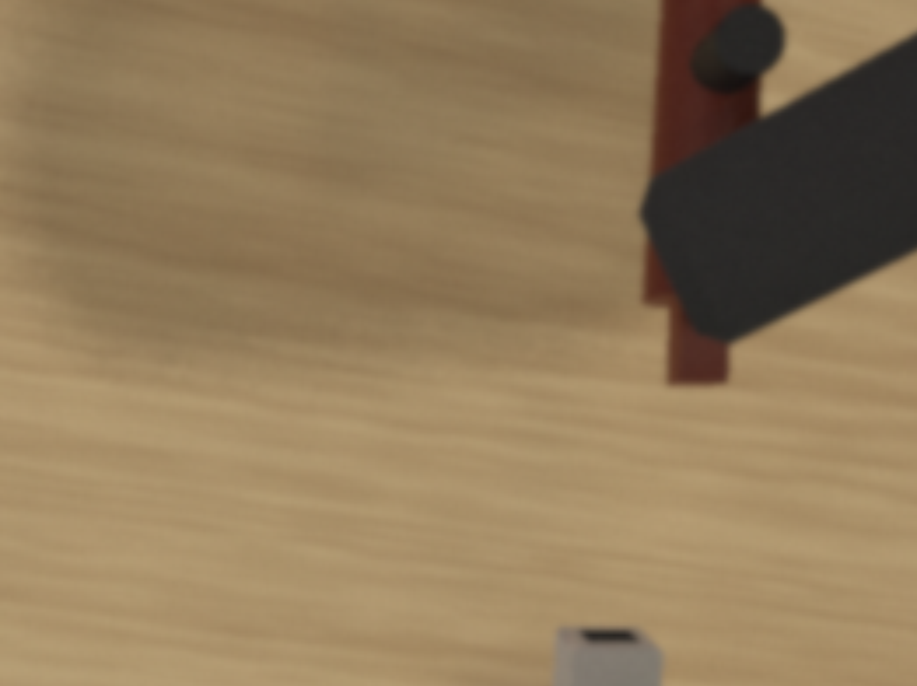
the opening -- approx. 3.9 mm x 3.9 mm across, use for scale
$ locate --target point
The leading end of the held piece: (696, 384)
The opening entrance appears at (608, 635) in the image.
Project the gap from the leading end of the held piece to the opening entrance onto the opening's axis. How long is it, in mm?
19.3 mm

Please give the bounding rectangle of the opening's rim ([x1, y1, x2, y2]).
[578, 629, 640, 641]

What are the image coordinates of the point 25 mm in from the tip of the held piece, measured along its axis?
(709, 38)

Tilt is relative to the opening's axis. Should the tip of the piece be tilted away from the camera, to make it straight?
Yes

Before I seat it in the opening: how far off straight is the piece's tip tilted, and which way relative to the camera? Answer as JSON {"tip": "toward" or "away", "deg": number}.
{"tip": "toward", "deg": 8}

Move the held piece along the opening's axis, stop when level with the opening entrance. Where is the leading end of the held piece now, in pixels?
(678, 634)

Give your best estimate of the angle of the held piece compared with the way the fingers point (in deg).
63 degrees

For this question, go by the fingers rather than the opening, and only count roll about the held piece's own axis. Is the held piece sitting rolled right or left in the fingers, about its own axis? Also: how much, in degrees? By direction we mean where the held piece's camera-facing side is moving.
Can't tell exactly from this view: somewhere between 4 degrees left and 29 degrees right. A closer look or another angle would help.

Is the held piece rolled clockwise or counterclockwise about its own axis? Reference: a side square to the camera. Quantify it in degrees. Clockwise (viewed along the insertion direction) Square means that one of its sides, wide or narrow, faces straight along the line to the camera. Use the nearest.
Hard to tell from this view: probably between 6 degrees counterclockwise and 39 degrees counterclockwise. A closer look or another angle would help.

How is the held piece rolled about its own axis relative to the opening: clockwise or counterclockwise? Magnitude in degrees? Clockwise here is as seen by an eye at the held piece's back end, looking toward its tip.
Hard to tell from this view: probably between 23 degrees clockwise and 10 degrees counterclockwise. A closer look or another angle would help.
